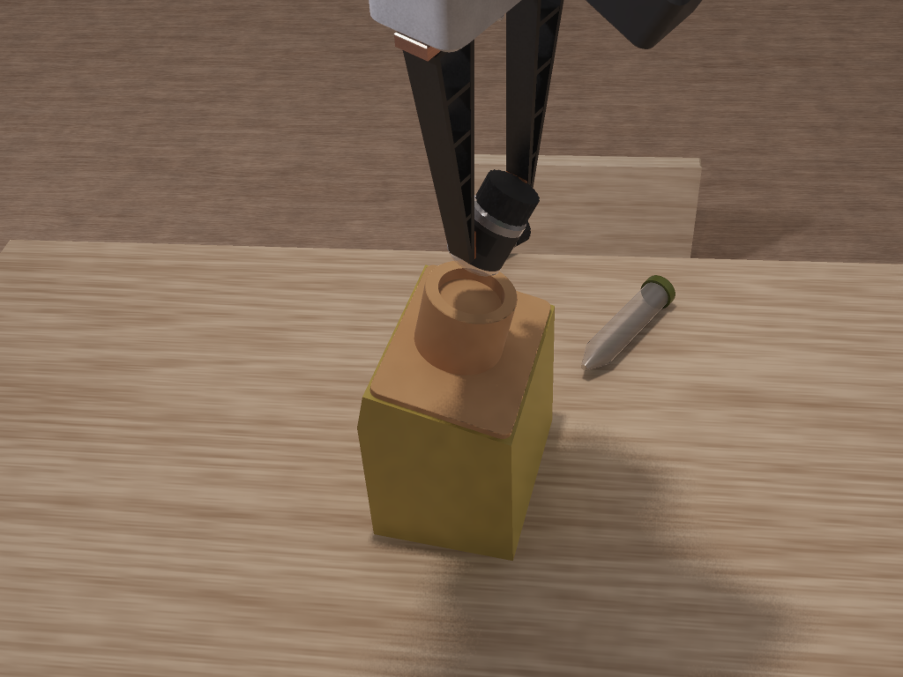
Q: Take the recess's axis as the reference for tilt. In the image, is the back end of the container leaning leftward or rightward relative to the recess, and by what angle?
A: Rightward, 14.5°
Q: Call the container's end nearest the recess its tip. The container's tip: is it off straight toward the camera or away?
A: Toward, by 12.7°.
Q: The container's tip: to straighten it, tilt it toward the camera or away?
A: Away, by 12.7°.
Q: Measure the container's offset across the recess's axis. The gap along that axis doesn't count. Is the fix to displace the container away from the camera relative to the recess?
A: Yes
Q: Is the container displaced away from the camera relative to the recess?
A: No
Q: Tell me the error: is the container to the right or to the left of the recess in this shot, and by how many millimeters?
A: To the left, 4 millimeters
